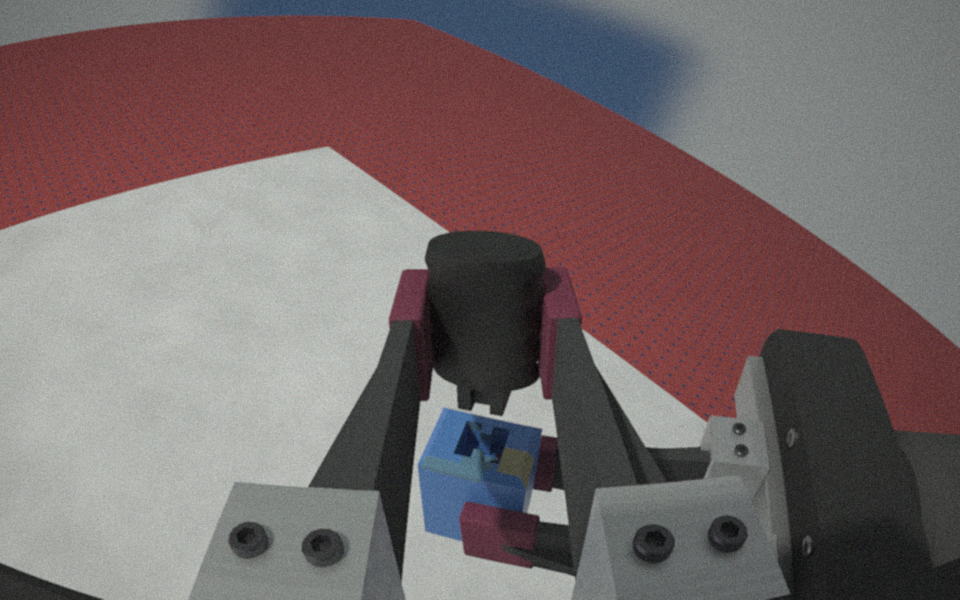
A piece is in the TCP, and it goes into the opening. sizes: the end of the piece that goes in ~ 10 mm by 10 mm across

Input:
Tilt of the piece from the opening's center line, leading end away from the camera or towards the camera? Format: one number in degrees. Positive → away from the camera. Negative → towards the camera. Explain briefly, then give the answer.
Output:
Leading end at (486,399)
30 mm back along its center line: (484,277)
If it were straight, that would be at (490,285)
The difference has a component of 8.5 px away from the camera
At about 2.95 px/mm, that's 8.5 / 2.95 = 2.9 mm
Its rear end leans asin(2.9 / 30) = 6° that way, so its leading end points towards the camera
Answer: -6

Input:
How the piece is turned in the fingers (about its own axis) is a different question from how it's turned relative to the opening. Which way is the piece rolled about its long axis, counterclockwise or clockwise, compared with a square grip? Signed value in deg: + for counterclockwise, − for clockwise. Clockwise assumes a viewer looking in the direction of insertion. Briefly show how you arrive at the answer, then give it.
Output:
Across its leading end, its midline runs from (465,395) to (507,402)
Square in the fingers, that would run from (464,399) to (507,398)
So it's rolled about 15° clockwise
Answer: -15

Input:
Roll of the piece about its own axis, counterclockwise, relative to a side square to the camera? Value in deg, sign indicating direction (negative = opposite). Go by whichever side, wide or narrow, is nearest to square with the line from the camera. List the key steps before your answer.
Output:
Across its leading end, its midline runs from (465,395) to (507,402)
Square to the camera, that would run from (464,399) to (507,398)
So it's rolled about 15° clockwise
Answer: -15

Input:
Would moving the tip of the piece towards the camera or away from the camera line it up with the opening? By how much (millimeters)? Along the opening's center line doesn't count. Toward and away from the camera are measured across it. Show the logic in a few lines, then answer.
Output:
Leading end at (486,399), opening at (482,441)
Gap along the axis ≈ 17.5 mm
Pushed straight in, it lands at (484,448)
Its miss has a component of 6.8 px towards the camera
Scale that way ≈ 3.15 px/mm
Offset = 6.8 / 3.15 = 2.2 mm
Answer: 2.2 mm away

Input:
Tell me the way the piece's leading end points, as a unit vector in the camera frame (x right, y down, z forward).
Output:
[0.01, 0.87, 0.50]
